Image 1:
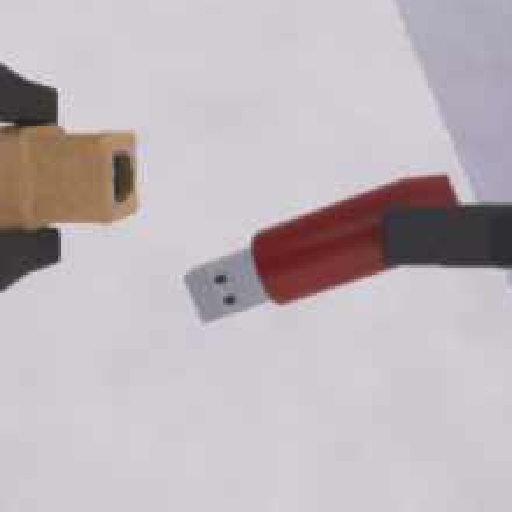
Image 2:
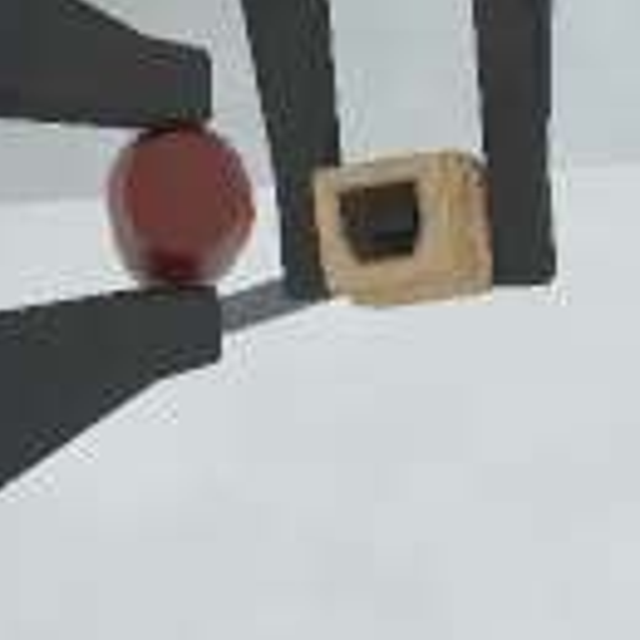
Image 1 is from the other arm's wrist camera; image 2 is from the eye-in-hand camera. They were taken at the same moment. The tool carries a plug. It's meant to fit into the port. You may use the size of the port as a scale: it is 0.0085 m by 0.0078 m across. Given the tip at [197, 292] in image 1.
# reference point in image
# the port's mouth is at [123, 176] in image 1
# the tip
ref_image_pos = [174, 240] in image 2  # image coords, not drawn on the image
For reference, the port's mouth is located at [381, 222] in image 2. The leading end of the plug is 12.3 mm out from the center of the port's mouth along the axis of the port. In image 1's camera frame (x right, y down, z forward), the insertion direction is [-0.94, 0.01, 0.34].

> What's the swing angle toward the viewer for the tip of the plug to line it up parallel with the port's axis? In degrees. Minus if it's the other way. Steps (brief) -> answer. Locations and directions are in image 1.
If it were straight, the plug would be seen about 73° from end-on
It's seen about 69° from end-on
Its back end leans 73 - 69 = 4° toward the viewer, so its tip points away from the viewer
So: 4
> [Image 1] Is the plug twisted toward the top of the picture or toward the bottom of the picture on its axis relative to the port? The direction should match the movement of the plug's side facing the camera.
down
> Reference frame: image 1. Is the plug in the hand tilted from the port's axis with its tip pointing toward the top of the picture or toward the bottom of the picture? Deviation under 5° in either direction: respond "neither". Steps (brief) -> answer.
Tip at [197, 292]
30 mm back along its center line: [378, 229]
If it were straight, that would be at [393, 302]
The difference has a component of 72.8 px toward the top of the picture
At about 6.86 px/mm, that's 72.8 / 6.86 = 10.6 mm
Its back end leans asin(10.6 / 30) = 21° that way, so its tip points toward the bottom of the picture
So: down
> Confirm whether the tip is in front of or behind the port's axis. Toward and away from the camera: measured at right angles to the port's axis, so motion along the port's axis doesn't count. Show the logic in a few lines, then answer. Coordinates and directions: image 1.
Image 1: tip at [197, 292], port at [123, 176]
Image 2: tip at [174, 240], port at [381, 222]
Let g be the gap along the axis, d the offset away from image 1's camera, and s the offset downward in image 1
s ≈ 18.3 mm
In image 1 it looks 11.9 mm out along the axis: 0.92 g + 0.38 d - 0.03 s = 11.9
In image 2 it looks 6.6 mm across the axis (down is positive): 0.98 d + 0.21 s = 6.6
Solving: g = 12.4 mm, d = 2.8 mm
So: behind
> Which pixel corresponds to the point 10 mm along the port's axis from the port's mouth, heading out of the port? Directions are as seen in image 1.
[181, 176]
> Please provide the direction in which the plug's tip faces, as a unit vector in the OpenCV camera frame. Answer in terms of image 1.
[-0.87, 0.36, 0.33]
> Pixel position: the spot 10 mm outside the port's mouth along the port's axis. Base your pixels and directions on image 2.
[357, 216]
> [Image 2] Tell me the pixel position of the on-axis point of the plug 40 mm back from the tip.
[181, 196]
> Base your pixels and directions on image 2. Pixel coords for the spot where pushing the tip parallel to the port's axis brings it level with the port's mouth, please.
[214, 245]
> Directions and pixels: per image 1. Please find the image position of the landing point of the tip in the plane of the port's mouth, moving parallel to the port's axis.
[126, 289]
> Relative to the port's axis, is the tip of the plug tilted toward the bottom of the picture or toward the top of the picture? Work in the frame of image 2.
down
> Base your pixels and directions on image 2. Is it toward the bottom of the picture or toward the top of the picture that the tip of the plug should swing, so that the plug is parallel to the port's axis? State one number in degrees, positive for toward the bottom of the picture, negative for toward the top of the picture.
-6
